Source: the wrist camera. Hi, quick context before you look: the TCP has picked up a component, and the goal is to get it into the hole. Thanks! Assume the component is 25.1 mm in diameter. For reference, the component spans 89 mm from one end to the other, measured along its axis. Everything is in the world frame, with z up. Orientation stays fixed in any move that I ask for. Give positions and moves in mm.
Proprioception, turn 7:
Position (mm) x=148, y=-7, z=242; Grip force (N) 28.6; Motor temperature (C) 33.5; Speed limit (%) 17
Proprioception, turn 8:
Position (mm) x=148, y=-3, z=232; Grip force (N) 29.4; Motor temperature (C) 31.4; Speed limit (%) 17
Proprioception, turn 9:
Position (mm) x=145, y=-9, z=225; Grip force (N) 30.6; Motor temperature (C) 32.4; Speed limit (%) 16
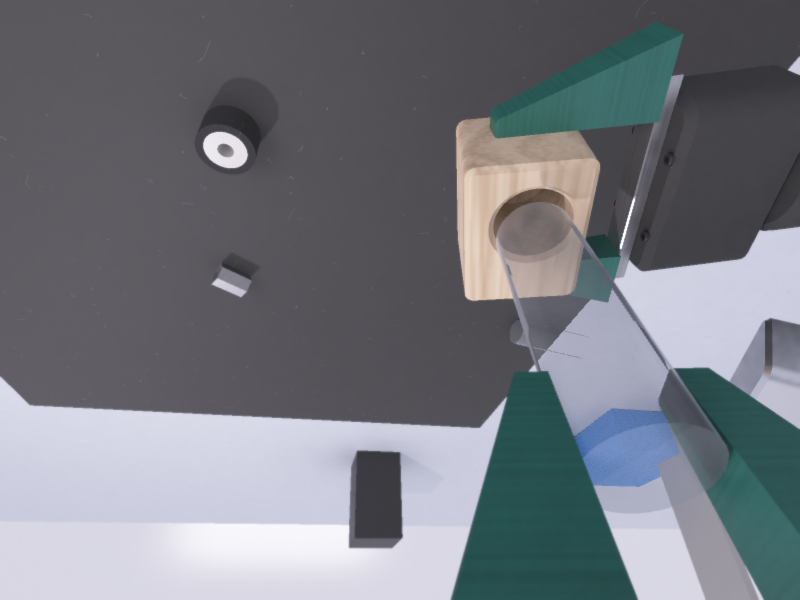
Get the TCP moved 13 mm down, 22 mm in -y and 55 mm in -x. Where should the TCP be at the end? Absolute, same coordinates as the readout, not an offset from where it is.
x=90, y=-31, z=212
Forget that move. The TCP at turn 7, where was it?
x=148, y=-7, z=242
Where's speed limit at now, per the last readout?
16%
